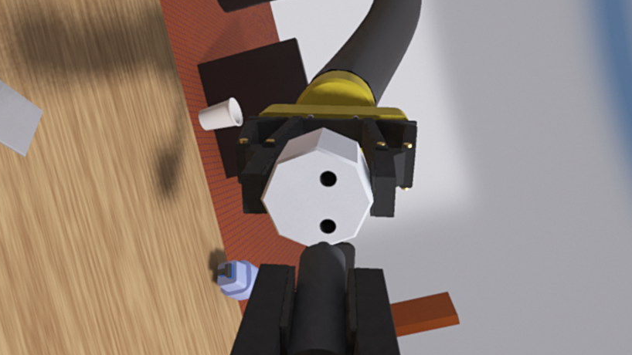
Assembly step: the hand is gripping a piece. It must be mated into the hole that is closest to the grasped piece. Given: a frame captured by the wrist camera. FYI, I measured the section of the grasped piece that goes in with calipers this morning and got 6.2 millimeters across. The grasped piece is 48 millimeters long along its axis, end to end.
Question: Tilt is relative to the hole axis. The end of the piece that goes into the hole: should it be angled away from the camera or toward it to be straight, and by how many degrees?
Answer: Away from the camera, 10.6°
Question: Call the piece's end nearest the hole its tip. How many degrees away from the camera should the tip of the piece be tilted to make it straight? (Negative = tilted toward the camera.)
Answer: 10.6°
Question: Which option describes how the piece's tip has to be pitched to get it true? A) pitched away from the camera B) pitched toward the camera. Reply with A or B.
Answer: A
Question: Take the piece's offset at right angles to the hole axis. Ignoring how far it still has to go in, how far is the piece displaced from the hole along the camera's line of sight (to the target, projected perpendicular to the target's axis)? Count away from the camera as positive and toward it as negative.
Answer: -4.2 mm
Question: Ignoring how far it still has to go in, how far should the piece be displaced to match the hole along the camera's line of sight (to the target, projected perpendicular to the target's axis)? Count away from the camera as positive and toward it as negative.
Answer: +4.2 mm
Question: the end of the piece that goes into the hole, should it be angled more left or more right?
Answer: right
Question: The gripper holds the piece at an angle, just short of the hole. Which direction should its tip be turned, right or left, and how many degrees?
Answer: Right, 3.4 degrees
